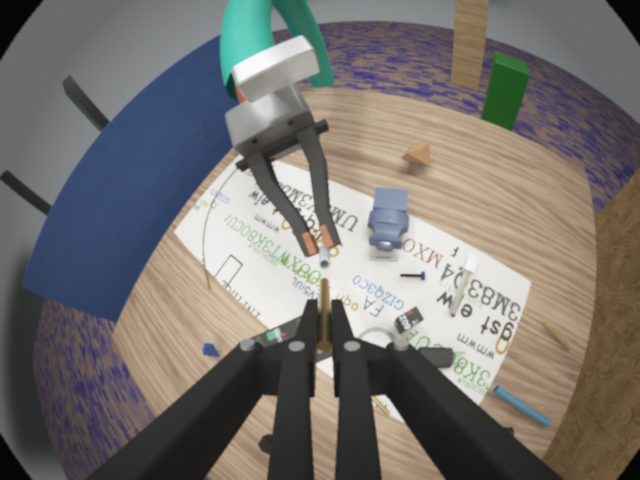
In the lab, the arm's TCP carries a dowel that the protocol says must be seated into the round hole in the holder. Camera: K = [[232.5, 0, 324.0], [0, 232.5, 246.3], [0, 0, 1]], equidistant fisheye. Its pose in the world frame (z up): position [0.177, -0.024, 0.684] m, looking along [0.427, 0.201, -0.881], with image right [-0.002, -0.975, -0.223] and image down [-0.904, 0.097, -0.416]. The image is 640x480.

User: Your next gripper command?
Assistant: It's lined up and straight, so push it straight in.
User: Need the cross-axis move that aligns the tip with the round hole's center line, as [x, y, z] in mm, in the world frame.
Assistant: [0.1, -0.1, 0.0]
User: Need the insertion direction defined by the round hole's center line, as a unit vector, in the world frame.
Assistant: [0.70, 0.16, -0.70]
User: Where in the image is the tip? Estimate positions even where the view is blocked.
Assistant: x=324, y=282
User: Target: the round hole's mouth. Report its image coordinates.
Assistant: x=324, y=264
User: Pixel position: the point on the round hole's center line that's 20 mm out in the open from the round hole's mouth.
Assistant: x=324, y=276
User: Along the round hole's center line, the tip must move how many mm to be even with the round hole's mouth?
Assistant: 27.2 mm
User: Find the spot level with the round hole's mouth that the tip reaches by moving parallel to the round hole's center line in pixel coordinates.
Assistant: x=324, y=264
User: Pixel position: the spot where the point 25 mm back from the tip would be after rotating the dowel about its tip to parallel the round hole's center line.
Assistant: x=324, y=304
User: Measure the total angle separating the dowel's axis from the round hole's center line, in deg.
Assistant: 0
